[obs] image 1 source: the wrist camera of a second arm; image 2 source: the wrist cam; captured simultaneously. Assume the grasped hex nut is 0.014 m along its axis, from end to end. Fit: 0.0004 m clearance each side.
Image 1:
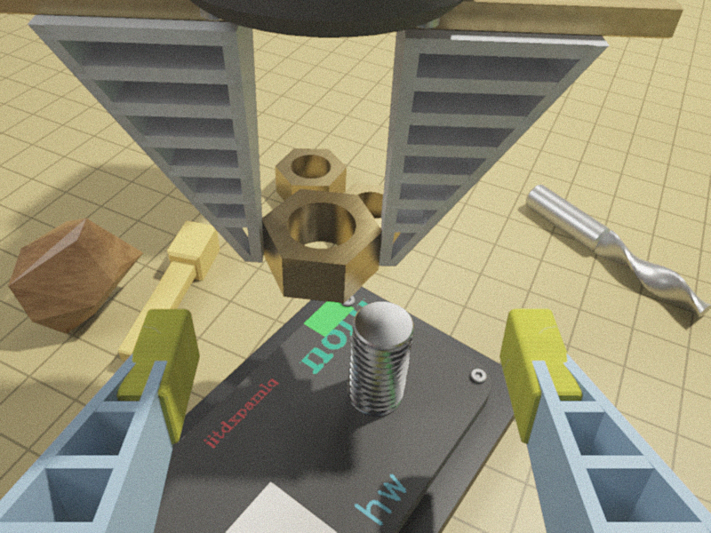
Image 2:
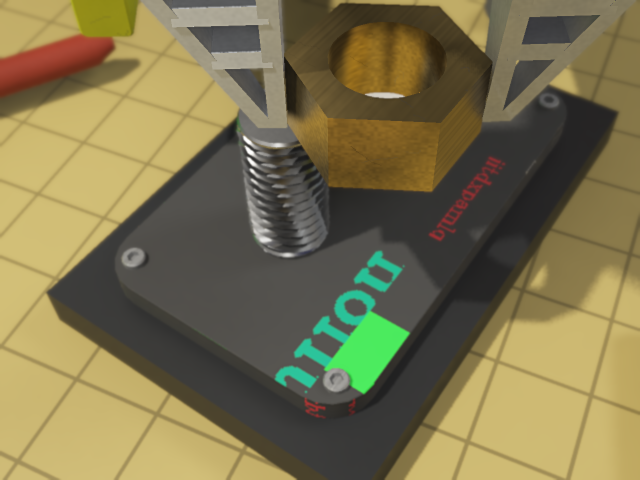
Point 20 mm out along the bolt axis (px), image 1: (390,267)
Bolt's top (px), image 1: (383,323)
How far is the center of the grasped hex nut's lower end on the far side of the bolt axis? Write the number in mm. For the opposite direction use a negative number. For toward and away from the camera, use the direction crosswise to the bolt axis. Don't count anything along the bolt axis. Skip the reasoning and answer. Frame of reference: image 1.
11.8
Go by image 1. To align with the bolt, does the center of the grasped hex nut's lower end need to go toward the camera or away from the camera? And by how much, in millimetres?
11.8 mm toward
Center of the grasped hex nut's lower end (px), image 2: (383,128)
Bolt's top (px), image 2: (281,113)
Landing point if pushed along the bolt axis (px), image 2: (381,163)
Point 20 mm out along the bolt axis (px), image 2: (273,15)
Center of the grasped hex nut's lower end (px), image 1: (321,264)
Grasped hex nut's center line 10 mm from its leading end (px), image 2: (385,78)
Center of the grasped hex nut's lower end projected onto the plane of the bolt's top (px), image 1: (320,284)
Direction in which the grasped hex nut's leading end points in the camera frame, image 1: [-0.04, 0.71, 0.70]
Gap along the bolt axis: 7.7 mm
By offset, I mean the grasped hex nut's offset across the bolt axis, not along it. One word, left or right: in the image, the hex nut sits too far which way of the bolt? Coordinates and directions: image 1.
left
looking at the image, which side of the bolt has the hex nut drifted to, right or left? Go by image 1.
left
